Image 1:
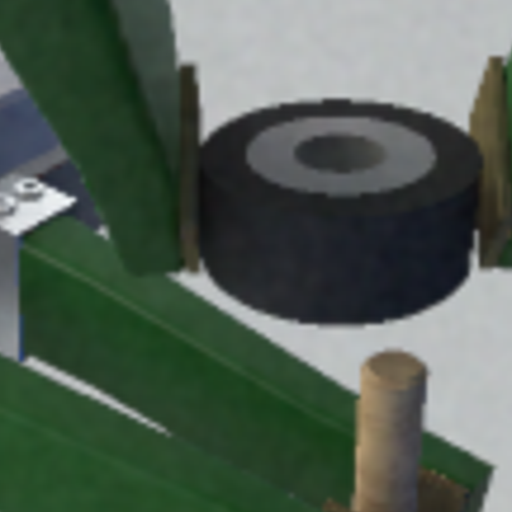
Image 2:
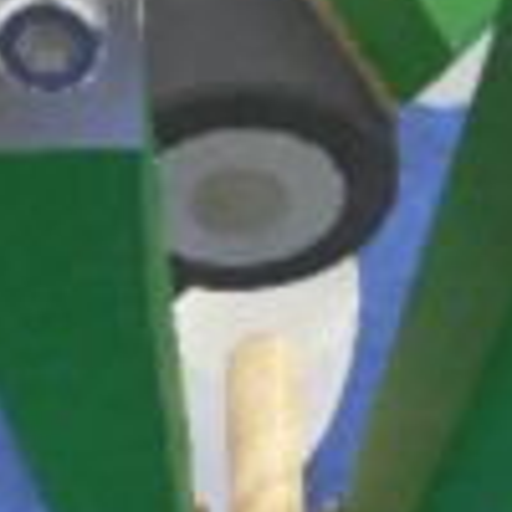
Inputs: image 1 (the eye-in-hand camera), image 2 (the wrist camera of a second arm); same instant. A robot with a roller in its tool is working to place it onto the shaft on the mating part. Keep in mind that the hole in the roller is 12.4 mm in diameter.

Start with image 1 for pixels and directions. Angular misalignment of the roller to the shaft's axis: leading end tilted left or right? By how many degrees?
Left, 0.3 degrees

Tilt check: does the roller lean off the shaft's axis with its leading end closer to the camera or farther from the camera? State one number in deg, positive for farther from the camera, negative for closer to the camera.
-0.6

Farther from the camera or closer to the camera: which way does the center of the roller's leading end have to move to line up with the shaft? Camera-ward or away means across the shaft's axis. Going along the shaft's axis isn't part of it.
Closer
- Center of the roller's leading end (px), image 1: (335, 259)
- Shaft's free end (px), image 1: (394, 364)
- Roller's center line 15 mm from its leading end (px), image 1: (339, 160)
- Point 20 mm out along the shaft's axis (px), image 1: (403, 238)
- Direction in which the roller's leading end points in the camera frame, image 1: [0.02, 0.81, 0.59]
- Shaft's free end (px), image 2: (263, 350)
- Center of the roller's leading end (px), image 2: (239, 203)
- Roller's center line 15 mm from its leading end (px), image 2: (237, 89)
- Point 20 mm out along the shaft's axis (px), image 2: (261, 204)
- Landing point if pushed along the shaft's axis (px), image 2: (240, 294)
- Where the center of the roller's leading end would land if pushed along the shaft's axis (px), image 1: (333, 329)
